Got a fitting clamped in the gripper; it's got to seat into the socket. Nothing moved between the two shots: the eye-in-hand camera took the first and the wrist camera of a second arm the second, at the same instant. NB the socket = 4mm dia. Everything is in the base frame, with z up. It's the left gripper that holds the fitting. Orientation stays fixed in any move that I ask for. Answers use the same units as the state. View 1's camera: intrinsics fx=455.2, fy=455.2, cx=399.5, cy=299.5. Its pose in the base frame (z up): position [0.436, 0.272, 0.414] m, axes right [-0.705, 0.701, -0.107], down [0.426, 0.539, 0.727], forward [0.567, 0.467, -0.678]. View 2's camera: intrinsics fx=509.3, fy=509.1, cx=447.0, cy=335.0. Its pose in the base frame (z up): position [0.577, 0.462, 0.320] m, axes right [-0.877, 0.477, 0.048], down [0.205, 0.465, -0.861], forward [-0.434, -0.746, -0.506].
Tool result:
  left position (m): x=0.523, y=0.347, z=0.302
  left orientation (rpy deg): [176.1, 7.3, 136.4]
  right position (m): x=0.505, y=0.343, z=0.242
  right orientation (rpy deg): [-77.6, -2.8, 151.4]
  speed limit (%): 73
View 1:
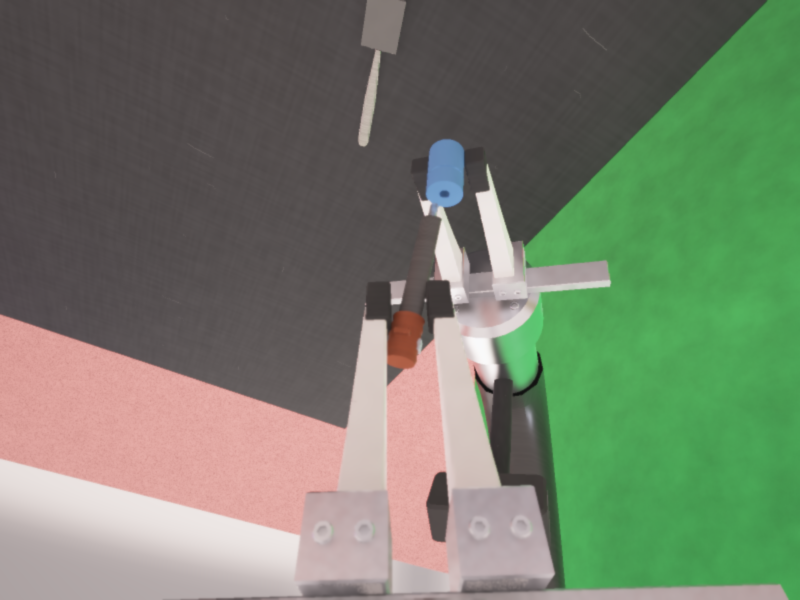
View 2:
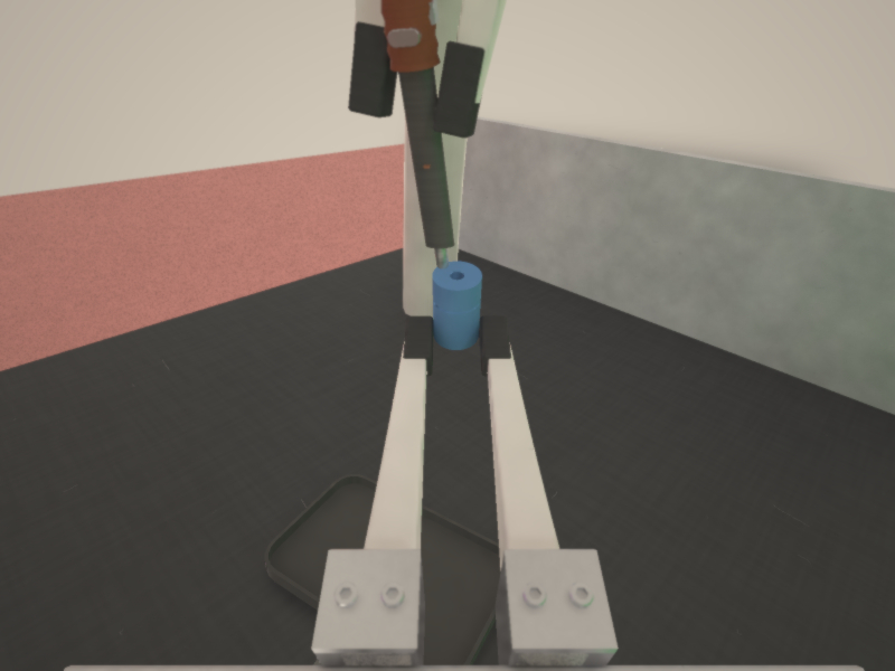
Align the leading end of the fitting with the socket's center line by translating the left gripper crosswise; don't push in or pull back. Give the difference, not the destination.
x=-0.004, y=0.001, z=0.000

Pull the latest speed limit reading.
73%
